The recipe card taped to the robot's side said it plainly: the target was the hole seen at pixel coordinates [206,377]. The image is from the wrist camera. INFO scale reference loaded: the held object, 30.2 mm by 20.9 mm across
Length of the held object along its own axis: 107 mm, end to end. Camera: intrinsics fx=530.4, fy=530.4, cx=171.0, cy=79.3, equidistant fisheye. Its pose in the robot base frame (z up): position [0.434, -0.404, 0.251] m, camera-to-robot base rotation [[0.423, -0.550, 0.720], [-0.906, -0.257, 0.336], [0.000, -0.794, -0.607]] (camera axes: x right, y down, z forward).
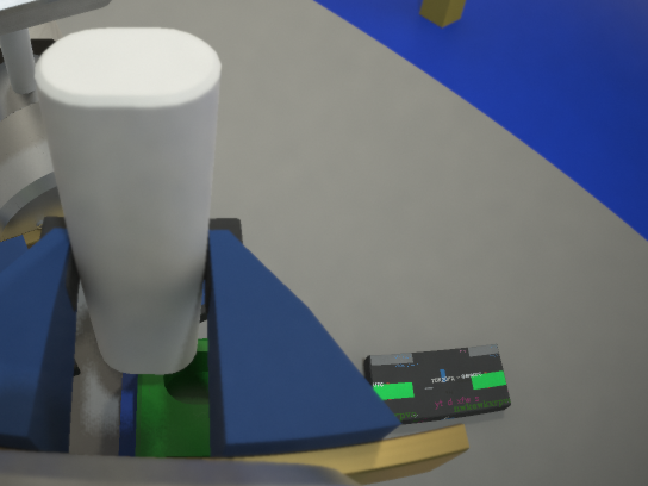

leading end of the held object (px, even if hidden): [148, 345]
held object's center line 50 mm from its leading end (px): [140, 259]
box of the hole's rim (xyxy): [163, 351, 248, 404]
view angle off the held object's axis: 24°
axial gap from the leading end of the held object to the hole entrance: 30.5 mm
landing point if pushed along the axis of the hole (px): [151, 378]

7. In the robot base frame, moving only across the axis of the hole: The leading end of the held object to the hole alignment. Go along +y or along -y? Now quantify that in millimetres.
-y, 17.5 mm

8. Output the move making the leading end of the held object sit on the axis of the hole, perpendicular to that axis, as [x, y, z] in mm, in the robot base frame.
[8.5, -17.5, 0.0]

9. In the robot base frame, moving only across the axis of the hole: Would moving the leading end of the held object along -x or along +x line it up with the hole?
+x

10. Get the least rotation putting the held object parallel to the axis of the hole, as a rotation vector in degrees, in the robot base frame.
[0, 0, 0]

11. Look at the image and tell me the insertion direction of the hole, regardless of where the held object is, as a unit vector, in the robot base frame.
[0.00, 0.00, -1.00]
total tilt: 0°
